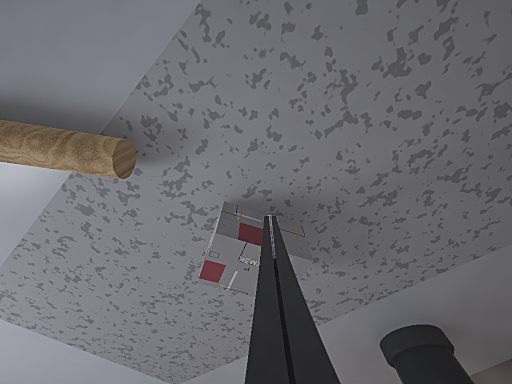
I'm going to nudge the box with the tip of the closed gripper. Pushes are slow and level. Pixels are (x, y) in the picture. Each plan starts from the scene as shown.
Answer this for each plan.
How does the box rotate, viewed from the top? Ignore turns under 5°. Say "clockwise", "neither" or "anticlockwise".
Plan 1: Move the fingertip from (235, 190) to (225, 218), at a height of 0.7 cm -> anticlockwise
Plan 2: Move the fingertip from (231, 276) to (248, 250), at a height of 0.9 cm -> neither
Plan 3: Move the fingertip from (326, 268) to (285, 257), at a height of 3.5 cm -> anticlockwise
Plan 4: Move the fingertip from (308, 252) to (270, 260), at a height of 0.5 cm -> clockwise
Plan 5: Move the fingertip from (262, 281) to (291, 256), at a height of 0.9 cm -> anticlockwise
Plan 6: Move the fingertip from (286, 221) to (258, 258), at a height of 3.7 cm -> neither
